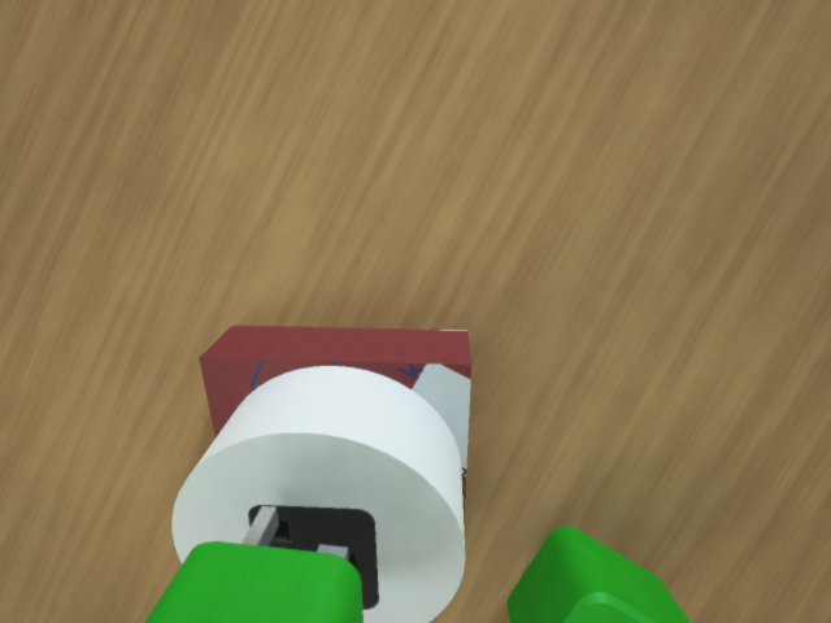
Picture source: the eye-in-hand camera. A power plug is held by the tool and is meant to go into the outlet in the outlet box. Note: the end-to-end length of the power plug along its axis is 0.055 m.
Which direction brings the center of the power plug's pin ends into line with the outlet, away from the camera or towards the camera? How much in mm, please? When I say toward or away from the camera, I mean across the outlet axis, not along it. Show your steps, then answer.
Tip at [308, 546], outlet at [315, 560]
Gap along the axis ≈ 5.3 mm
Pushed straight in, it lands at [313, 531]
Its miss has a component of 27.5 px towards the camera
Scale that way ≈ 2.42 px/mm
Offset = 27.5 / 2.42 = 11.4 mm
Final answer: 11.4 mm away
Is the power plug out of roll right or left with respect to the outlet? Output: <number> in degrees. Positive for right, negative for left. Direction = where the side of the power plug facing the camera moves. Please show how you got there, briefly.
Across its tip, its midline runs from [269, 542] to [348, 551]
Matched to the outlet, that would run from [269, 542] to [348, 551]
So it's rolled about 0°
Final answer: 0
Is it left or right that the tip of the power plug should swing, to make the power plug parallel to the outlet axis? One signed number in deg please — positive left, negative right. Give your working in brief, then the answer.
Tip at [308, 546]
20 mm back along its center line: [280, 618]
If it were straight, that would be at [285, 618]
The difference has a component of 4.9 px left
At about 4.19 px/mm, that's 4.9 / 4.19 = 1.2 mm
Its rear end leans asin(1.2 / 20) = 3° that way, so its tip points right
Final answer: 3
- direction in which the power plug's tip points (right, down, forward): [0.12, -0.38, 0.92]
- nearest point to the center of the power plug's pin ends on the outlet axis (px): [311, 576]
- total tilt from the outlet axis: 4 degrees
